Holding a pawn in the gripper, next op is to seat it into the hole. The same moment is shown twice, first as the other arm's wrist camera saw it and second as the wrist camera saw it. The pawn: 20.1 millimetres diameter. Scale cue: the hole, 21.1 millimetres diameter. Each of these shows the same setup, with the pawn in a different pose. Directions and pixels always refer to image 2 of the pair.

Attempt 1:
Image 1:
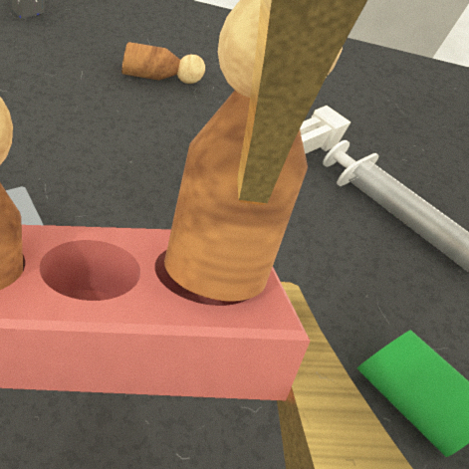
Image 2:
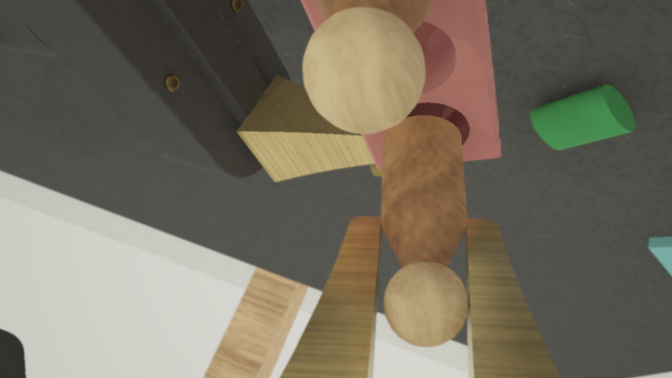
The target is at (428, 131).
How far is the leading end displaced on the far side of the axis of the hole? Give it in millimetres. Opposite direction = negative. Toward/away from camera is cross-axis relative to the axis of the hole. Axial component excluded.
+1
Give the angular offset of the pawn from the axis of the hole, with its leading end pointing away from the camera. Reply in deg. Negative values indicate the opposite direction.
-2
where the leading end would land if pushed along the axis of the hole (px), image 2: (422, 134)
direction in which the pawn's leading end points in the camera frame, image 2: [0.02, -0.86, 0.50]

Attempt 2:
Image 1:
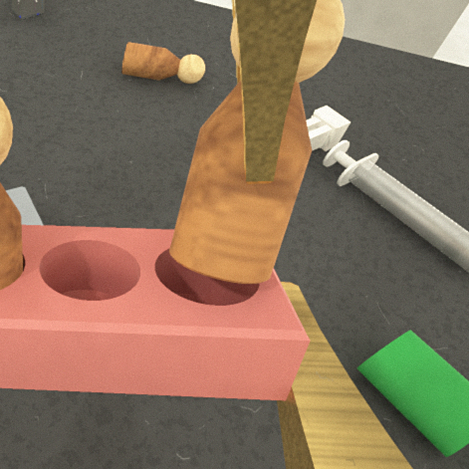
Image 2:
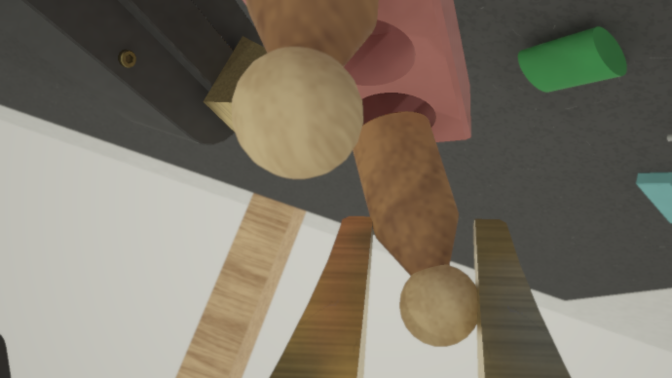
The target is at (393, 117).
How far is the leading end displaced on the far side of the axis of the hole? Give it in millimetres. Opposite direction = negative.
+2
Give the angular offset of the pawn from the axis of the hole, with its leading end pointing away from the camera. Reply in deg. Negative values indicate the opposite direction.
-4
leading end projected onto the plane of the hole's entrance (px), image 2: (390, 121)
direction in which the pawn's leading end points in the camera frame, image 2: [-0.25, -0.92, 0.31]

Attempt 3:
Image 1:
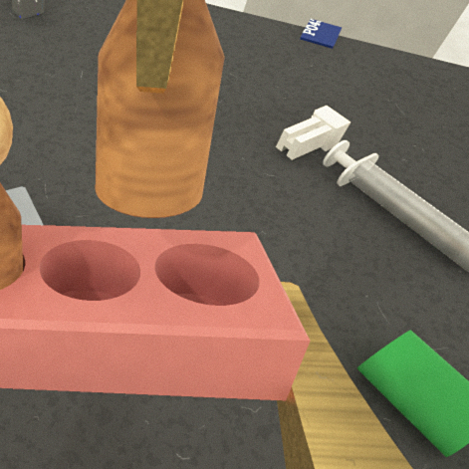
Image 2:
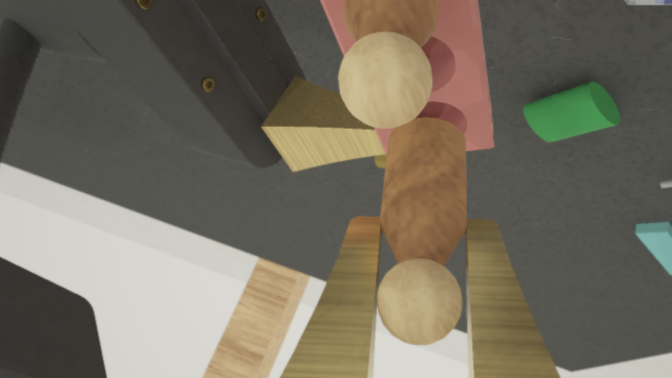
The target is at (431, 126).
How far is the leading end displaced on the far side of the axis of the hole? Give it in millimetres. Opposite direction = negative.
-14
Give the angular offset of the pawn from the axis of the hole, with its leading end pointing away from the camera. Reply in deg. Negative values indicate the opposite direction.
+2
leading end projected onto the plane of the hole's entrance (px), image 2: (427, 93)
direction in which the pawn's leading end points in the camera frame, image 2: [0.08, -0.83, 0.55]

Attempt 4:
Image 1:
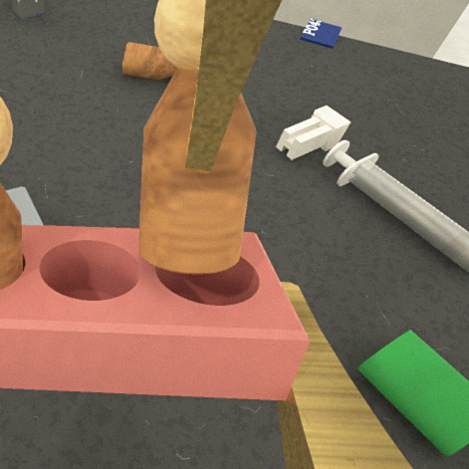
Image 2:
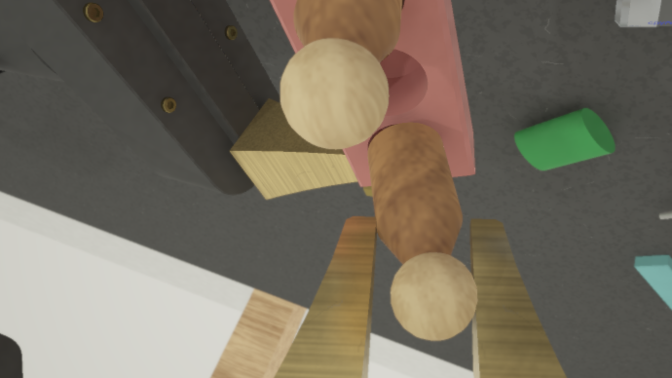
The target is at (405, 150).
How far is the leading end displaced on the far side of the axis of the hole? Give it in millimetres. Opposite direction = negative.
-4
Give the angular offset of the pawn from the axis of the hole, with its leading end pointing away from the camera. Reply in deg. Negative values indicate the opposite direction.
+5
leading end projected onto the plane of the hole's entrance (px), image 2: (405, 139)
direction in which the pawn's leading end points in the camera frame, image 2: [-0.11, -0.76, 0.64]
